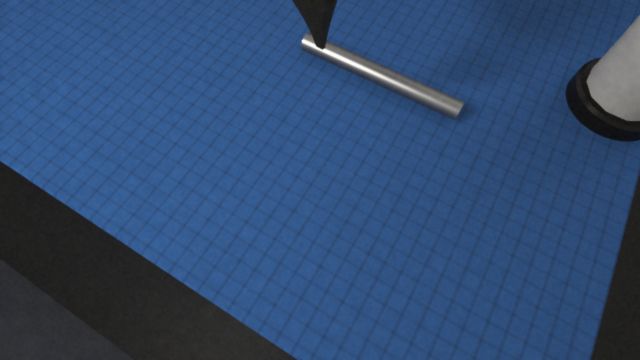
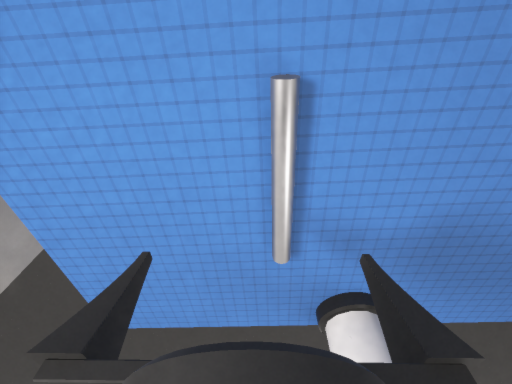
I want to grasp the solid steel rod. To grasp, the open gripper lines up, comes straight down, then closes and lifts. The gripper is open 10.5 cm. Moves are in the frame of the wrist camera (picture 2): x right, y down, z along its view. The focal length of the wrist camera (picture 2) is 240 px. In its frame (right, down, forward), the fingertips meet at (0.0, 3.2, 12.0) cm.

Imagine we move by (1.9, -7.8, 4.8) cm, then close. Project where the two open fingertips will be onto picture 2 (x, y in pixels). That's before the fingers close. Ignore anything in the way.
(208, 125) and (358, 126)

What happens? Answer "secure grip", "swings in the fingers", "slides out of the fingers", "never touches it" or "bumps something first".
slides out of the fingers
